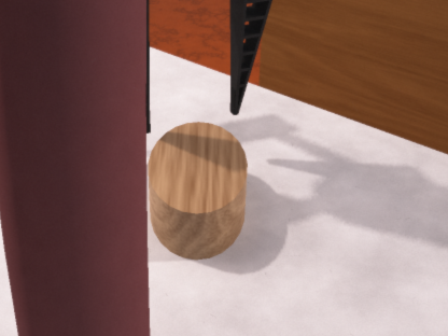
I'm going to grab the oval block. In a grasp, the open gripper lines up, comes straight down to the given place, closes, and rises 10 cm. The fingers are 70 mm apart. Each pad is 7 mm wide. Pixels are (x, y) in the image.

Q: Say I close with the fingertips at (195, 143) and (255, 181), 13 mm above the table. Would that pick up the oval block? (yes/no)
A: no
